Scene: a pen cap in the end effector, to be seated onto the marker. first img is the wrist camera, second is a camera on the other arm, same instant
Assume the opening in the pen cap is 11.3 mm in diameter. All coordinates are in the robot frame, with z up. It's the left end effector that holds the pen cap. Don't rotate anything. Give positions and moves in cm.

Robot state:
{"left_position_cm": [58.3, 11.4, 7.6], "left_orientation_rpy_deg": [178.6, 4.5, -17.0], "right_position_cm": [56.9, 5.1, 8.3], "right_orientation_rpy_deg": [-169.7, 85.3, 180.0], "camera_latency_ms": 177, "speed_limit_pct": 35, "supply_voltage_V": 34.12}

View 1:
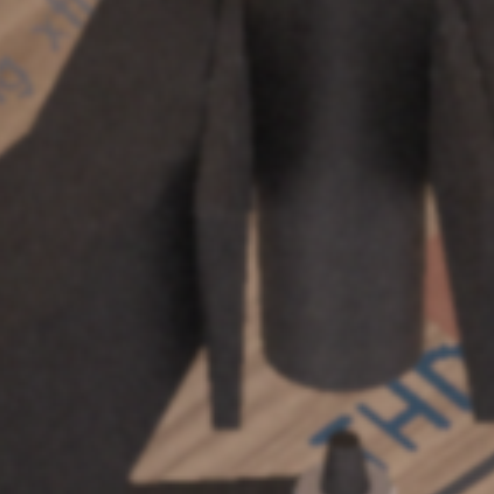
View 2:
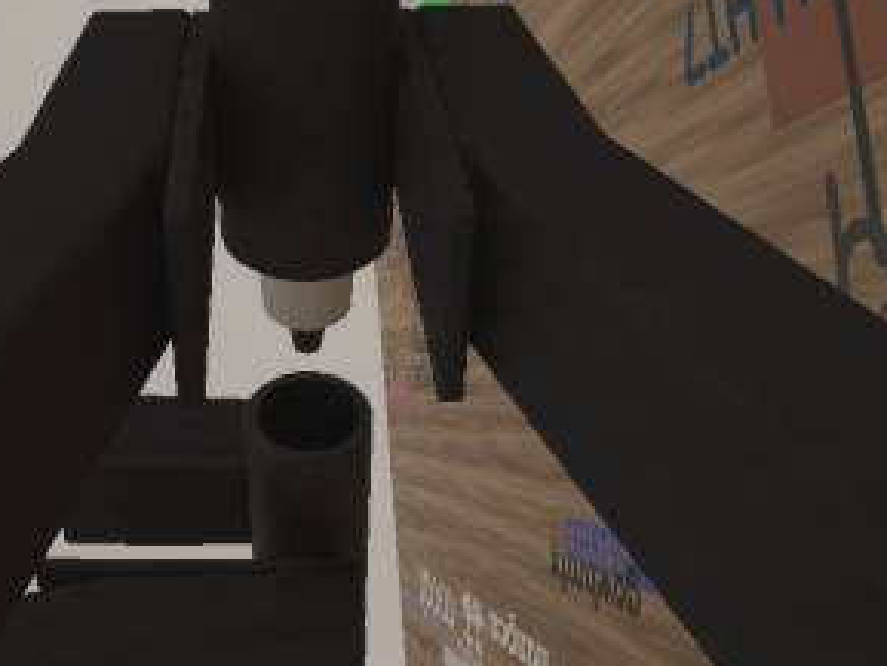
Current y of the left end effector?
11.4
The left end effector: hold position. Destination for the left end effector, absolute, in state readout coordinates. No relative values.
[58.3, 11.4, 7.6]
